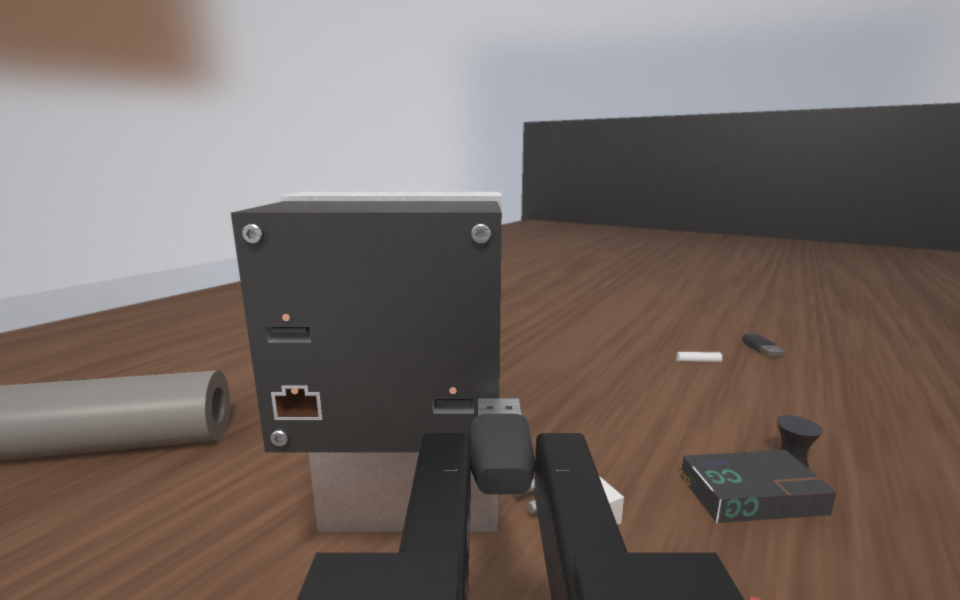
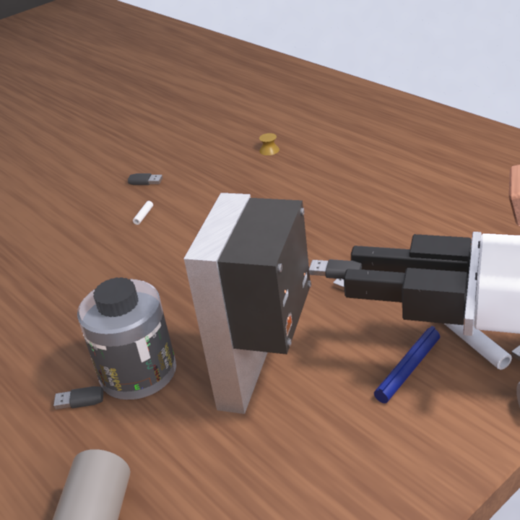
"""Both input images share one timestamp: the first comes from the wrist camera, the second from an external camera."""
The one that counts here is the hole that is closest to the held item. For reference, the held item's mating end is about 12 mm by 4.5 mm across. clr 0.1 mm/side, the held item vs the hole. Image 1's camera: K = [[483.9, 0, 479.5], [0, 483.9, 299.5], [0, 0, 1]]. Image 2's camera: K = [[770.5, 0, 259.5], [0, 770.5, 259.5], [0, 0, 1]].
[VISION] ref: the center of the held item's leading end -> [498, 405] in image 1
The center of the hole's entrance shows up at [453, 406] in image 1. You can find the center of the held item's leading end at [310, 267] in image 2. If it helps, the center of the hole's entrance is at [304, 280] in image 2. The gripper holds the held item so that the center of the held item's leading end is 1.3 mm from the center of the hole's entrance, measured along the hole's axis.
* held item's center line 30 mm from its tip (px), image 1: [503, 468]
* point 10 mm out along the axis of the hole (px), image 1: [451, 424]
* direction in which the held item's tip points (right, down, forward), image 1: [0.00, -0.28, 0.96]
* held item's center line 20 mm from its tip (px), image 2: [338, 269]
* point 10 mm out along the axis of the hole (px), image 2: [319, 281]
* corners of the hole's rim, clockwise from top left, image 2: [306, 271], [307, 277], [303, 288], [302, 283]
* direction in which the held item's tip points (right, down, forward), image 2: [-0.96, -0.07, 0.28]
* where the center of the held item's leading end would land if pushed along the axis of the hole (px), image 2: [308, 267]
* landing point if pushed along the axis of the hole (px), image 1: [498, 402]
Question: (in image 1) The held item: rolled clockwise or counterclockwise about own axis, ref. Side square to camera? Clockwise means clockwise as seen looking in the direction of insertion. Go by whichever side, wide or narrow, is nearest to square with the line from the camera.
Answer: clockwise
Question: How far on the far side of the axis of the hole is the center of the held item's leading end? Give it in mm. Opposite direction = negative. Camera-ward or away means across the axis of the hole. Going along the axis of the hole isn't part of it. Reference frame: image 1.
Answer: -1
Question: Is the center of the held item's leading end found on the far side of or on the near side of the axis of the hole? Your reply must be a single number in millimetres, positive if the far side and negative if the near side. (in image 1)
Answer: -1
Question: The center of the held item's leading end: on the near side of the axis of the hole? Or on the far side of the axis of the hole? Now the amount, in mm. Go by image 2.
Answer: far side, 10 mm
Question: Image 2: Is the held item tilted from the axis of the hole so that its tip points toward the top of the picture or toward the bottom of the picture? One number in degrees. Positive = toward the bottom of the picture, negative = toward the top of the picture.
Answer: 0.0
